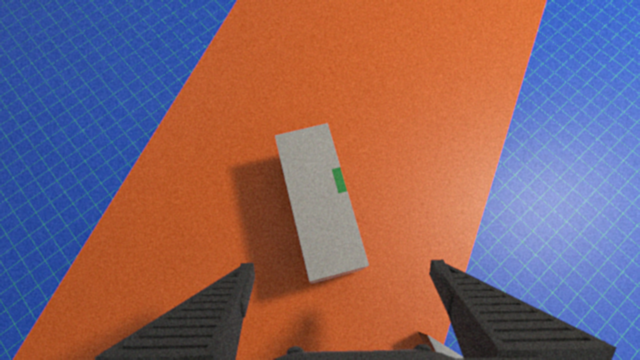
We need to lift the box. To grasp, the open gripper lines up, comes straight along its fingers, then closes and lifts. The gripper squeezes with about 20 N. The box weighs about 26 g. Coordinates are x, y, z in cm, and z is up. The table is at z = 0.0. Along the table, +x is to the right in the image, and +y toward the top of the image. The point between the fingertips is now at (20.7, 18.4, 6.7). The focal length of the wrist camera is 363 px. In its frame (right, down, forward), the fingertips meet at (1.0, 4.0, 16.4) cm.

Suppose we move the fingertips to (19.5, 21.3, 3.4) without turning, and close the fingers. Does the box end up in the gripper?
Yes.

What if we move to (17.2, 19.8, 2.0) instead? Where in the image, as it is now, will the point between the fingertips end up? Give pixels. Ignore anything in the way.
(277, 249)

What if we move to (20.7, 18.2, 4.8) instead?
(340, 276)
